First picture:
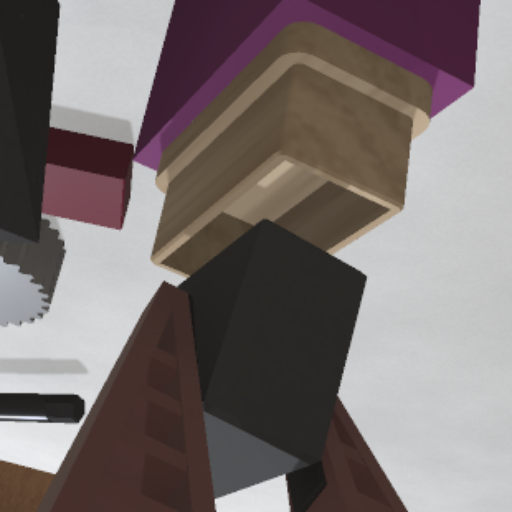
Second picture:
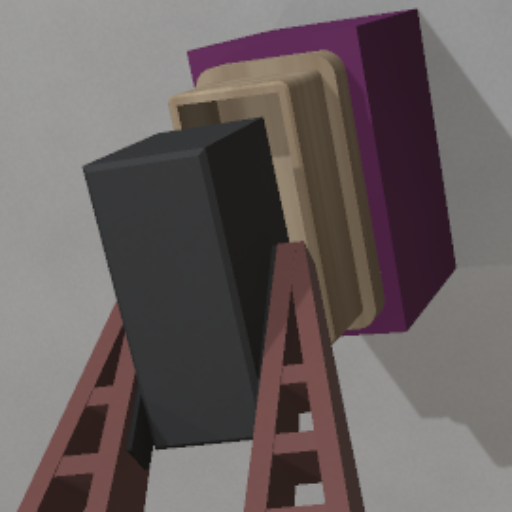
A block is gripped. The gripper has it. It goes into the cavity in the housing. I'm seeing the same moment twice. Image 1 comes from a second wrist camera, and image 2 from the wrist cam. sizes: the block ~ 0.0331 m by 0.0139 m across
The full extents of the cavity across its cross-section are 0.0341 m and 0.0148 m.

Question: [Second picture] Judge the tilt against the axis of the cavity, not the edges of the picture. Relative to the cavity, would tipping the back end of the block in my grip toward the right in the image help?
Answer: No
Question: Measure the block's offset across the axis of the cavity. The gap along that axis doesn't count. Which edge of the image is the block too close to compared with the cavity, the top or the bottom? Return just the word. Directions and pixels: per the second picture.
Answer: bottom
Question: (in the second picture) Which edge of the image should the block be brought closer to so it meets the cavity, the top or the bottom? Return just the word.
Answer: top
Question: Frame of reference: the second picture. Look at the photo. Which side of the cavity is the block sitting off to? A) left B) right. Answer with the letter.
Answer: B
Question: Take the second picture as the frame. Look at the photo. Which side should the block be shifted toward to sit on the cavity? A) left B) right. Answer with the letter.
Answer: A
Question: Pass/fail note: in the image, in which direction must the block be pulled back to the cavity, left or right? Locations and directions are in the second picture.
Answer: Left
